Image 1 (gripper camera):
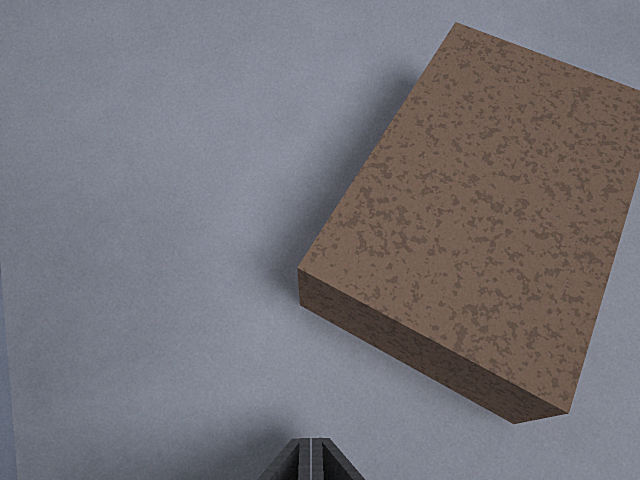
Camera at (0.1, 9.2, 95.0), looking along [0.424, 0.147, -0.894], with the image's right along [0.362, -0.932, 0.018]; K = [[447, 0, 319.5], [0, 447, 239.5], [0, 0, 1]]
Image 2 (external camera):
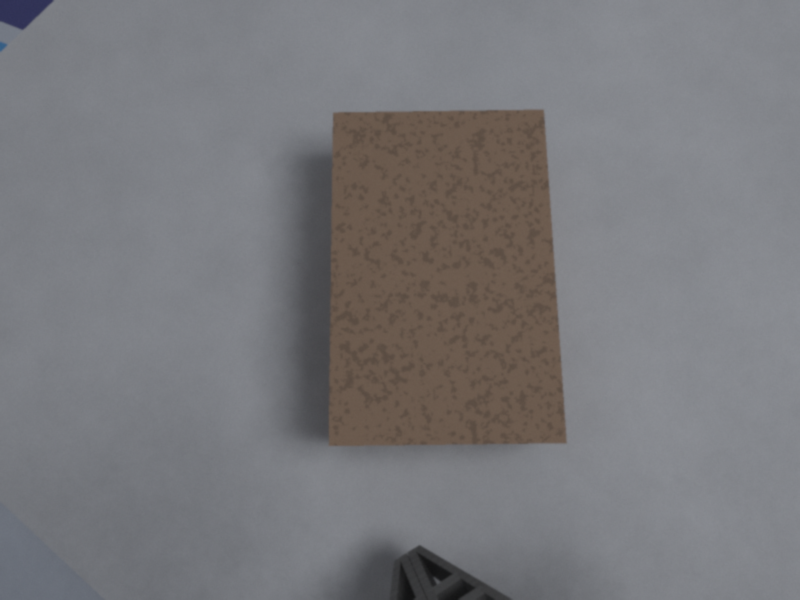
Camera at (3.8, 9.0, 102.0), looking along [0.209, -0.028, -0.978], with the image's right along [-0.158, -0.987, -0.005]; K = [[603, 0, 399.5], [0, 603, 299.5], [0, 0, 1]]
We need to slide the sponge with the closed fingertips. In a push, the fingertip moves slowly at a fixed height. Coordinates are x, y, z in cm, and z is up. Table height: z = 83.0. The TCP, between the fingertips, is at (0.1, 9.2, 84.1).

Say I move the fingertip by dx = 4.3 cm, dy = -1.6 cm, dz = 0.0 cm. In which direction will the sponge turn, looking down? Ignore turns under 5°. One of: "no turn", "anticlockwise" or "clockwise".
no turn

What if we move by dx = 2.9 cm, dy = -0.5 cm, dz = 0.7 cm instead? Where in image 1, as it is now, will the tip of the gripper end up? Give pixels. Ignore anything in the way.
(375, 341)

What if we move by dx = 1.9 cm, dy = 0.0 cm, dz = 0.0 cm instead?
(340, 380)
